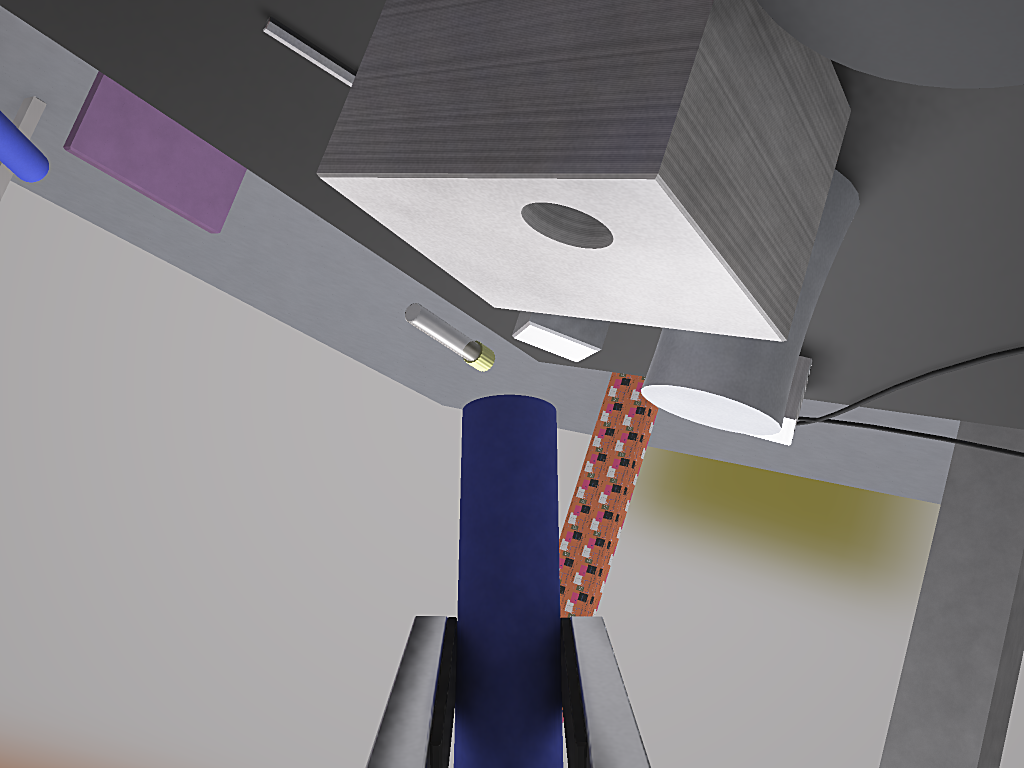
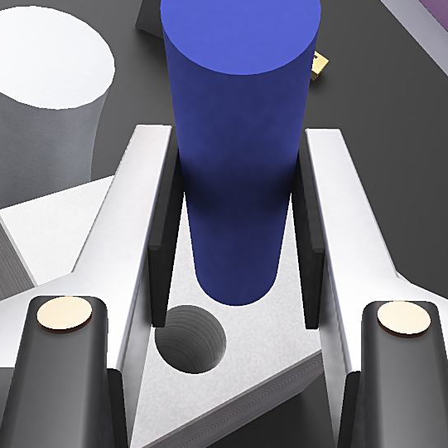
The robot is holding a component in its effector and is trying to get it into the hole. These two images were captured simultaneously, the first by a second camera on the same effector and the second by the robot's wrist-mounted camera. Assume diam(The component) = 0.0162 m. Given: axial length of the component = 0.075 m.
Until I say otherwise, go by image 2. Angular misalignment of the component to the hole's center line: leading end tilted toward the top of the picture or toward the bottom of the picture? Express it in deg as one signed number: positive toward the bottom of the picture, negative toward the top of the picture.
-11

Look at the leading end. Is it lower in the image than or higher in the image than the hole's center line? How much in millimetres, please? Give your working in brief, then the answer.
Leading end at (236, 266), hole at (191, 338)
Gap along the axis ≈ 35.7 mm
Pushed straight in, it lands at (186, 341)
Its miss has a component of 3.5 px toward the bottom of the picture
Scale that way ≈ 3.92 px/mm
Offset = 3.5 / 3.92 = 0.9 mm
Answer: lower, 0.9 mm

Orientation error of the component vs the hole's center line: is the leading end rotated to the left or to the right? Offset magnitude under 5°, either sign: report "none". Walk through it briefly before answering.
Leading end at (236, 266)
50 mm back along its center line: (238, 135)
If it were straight, that would be at (349, 94)
The difference has a component of 106.4 px to the left
At about 6.93 px/mm, that's 106.4 / 6.93 = 15.4 mm
Its back end leans asin(15.4 / 50) = 18° that way, so its leading end points to the right
Answer: right
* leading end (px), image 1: (509, 412)
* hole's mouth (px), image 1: (566, 226)
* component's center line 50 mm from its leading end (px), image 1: (508, 722)
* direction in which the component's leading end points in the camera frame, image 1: [0.00, -0.92, 0.38]
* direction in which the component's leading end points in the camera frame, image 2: [-0.04, 0.39, 0.92]
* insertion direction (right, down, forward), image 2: [-0.35, 0.53, 0.77]
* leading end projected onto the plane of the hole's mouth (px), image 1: (572, 226)
